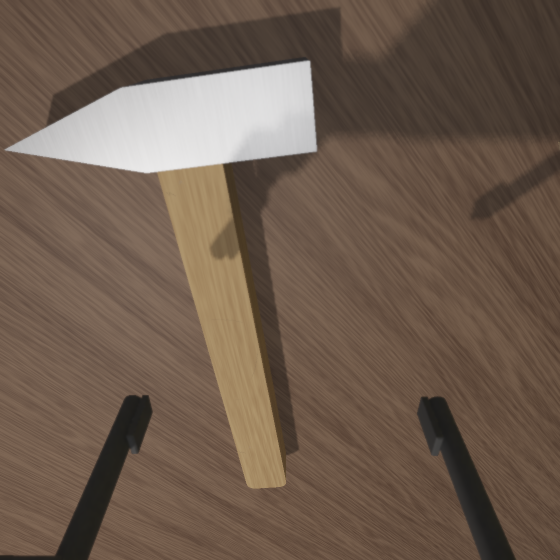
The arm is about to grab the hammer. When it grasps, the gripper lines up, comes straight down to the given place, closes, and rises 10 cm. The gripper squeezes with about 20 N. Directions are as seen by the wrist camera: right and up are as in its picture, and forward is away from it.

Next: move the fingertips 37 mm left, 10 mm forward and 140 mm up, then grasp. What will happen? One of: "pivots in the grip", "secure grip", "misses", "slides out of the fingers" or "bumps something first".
misses

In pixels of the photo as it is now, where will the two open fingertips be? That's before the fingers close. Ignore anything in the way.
(65, 39) and (315, 38)

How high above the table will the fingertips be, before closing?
8 mm
